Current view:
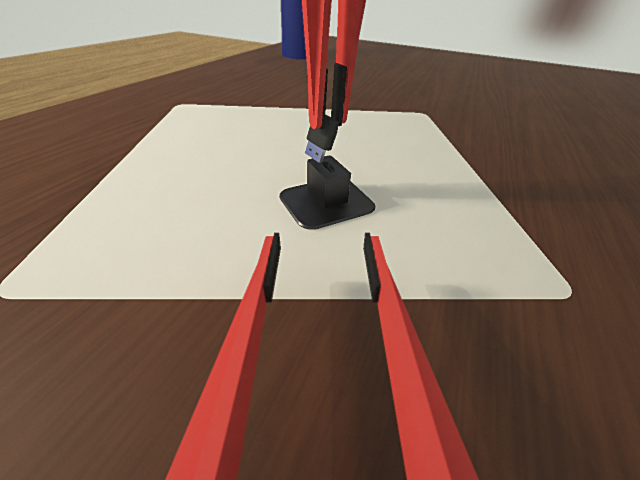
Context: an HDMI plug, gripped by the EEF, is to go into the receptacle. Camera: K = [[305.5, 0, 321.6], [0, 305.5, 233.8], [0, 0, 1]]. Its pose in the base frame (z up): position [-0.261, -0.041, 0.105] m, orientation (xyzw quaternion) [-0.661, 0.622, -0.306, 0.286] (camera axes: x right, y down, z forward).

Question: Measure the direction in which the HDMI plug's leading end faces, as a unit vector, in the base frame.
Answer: [-0.16, 0.26, -0.95]
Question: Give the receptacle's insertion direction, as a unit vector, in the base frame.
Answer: [0.00, 0.00, -1.00]
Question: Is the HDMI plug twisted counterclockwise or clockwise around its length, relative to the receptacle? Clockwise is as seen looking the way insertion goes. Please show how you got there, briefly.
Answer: Across its leading end, its midline runs from [307, 153] to [321, 163]
Matched to the receptacle, that would run from [309, 153] to [319, 162]
So it's rolled about 16° counterclockwise
Final answer: Counterclockwise
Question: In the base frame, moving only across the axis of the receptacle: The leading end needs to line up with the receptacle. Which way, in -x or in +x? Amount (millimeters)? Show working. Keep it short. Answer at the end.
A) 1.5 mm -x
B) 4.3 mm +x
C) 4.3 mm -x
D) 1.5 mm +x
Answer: Move right ≈ 9.5 mm, along [0.02, -1.00, 0.00]
Move away from the camera ≈ -4.5 mm, along [1.00, 0.02, 0.00]
x: 9.5 × 0.02 + -4.5 × 1.0 = -4.3 mm
Final answer: C
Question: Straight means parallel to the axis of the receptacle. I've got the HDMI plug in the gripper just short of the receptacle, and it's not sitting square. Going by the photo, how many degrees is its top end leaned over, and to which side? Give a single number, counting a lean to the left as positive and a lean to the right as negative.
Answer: -15°
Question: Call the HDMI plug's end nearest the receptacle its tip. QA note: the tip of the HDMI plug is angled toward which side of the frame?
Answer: Left
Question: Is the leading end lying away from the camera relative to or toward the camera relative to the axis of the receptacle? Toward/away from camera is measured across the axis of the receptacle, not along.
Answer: Away
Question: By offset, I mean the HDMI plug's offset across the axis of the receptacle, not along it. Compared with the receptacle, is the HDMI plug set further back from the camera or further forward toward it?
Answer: Further back
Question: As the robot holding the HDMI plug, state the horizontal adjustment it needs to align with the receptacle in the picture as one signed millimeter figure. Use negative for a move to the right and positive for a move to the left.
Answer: -9.5 mm
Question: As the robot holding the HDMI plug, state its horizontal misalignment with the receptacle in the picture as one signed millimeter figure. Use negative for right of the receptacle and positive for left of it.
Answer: +9.5 mm
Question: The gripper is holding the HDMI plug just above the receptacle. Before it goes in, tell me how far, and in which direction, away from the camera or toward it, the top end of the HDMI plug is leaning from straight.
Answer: 9 degrees, away from the camera
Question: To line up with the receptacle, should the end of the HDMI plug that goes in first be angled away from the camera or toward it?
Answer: away
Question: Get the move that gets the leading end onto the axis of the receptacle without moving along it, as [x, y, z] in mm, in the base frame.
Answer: [-4.4, -9.6, 0.0]
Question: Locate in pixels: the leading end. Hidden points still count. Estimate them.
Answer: [314, 158]
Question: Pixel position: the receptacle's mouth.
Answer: [328, 166]
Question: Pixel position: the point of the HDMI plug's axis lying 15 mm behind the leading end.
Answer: [321, 135]
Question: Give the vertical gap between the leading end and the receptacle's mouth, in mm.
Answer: 2.9
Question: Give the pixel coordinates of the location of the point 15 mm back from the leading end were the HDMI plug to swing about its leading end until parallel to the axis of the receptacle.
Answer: [314, 135]
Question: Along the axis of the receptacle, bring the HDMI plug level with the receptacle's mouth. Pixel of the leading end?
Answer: [313, 162]
